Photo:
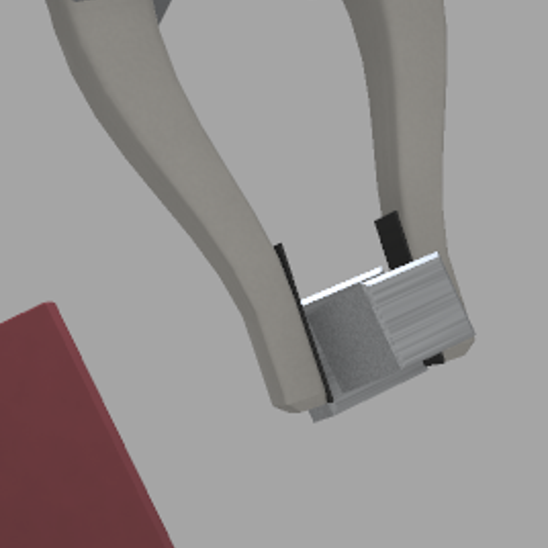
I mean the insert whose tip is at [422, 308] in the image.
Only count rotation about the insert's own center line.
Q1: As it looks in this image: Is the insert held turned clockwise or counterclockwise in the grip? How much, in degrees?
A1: counterclockwise, 6°
